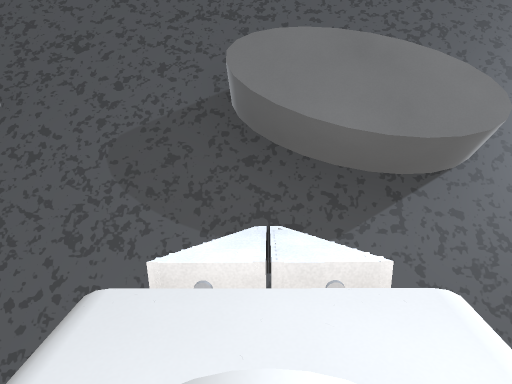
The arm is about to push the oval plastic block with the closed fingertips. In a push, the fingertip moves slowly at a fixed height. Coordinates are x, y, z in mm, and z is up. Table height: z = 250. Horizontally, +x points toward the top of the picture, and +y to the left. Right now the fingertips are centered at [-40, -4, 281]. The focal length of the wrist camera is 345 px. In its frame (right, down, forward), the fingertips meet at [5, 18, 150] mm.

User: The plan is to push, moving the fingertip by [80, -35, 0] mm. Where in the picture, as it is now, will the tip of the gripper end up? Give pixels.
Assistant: [331, 89]

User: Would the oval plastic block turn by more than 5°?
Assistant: Yes

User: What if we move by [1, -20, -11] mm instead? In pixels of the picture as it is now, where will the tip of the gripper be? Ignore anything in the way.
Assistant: [311, 237]

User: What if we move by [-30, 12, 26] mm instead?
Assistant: [233, 294]

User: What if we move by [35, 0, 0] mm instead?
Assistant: [267, 162]
